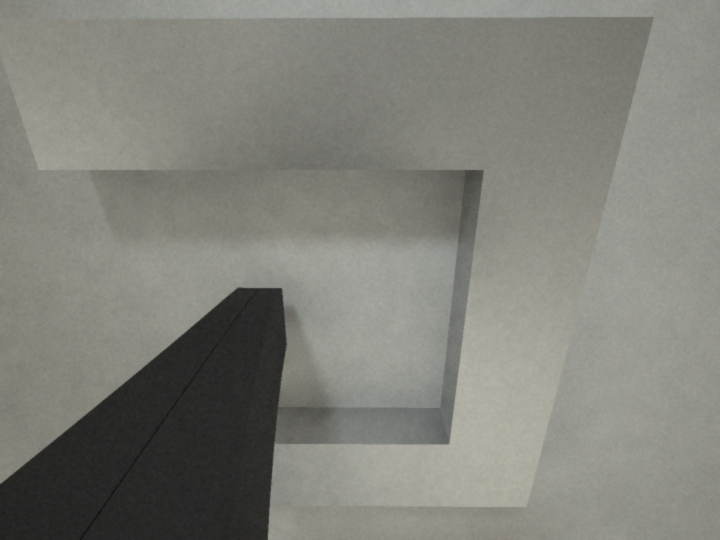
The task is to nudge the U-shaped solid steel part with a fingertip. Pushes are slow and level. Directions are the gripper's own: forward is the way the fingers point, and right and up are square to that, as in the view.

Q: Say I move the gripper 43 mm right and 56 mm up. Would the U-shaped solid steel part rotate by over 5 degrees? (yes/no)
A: yes
